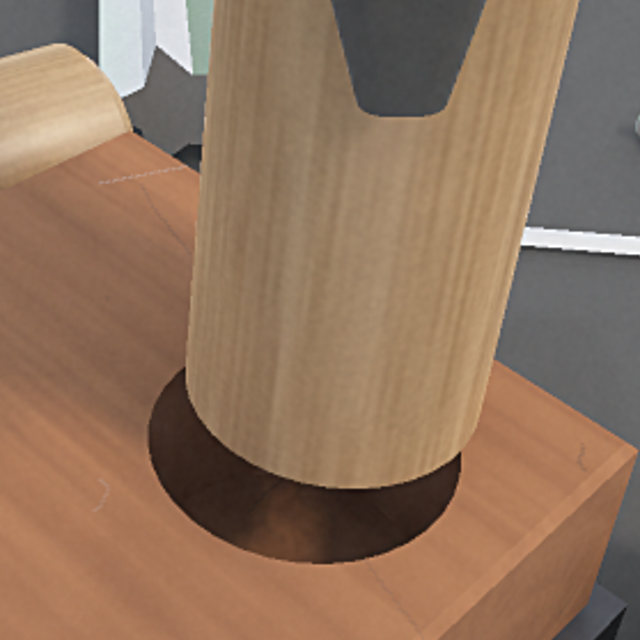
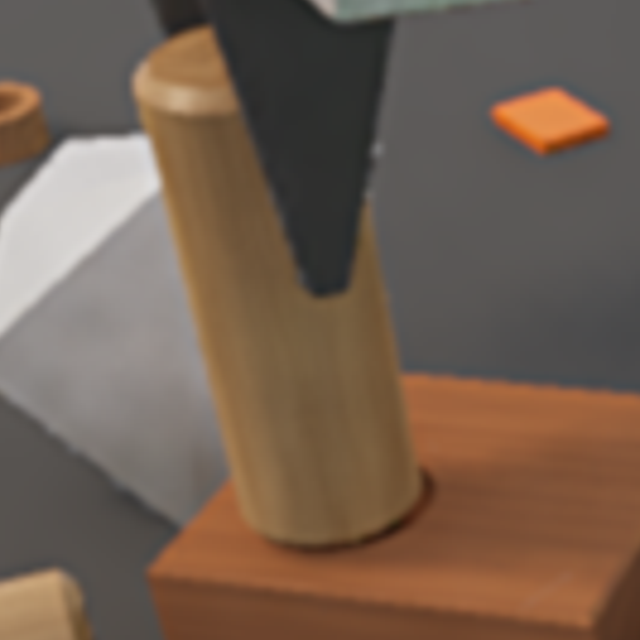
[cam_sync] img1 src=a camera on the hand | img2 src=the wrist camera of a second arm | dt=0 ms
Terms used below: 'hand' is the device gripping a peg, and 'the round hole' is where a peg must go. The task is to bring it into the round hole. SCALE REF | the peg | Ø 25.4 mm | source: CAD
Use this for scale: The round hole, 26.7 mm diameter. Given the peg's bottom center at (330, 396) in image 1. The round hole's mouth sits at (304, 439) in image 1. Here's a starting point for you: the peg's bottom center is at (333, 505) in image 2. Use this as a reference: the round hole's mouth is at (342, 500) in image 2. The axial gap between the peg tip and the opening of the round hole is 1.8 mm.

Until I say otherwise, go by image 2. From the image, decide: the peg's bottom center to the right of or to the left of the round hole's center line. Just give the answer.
left

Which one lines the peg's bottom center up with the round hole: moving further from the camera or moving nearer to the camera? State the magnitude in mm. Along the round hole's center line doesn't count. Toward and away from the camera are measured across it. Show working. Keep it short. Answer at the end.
Image 2: bottom at (333, 505), round hole at (342, 500)
Image 1: bottom at (330, 396), round hole at (304, 439)
Let g be the gap along the axis, d the offset away from image 2's camera, and s the offset to the right in image 2
s ≈ -1.3 mm
In image 2 it looks -0.5 mm out along the axis: 0.86 g + 0.5 d = -0.5
In image 1 it looks 4.0 mm out along the axis: 0.71 g - 0.7 d + 0.06 s = 4.0
Solving: g = 1.8 mm, d = -4.0 mm
So: 4.0 mm further

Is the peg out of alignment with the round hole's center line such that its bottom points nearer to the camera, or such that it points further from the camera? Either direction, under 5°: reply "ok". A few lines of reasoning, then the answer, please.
Bottom at (333, 505)
30 mm back along its center line: (291, 314)
If it were straight, that would be at (292, 312)
The difference has a component of 1.9 px nearer to the camera
At about 3.34 px/mm, that's 1.9 / 3.34 = 0.6 mm
Its rear end leans asin(0.6 / 30) = 1° that way, so its bottom points further from the camera
So: ok
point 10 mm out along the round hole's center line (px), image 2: (329, 439)
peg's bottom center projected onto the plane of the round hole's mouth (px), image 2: (336, 515)
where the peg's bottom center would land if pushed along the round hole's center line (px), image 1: (328, 410)

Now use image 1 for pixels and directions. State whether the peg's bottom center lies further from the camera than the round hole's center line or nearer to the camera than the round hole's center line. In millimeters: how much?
3.8 mm further

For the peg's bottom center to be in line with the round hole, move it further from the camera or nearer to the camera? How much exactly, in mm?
3.8 mm nearer

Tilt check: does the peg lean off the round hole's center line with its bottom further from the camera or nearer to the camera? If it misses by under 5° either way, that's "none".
none
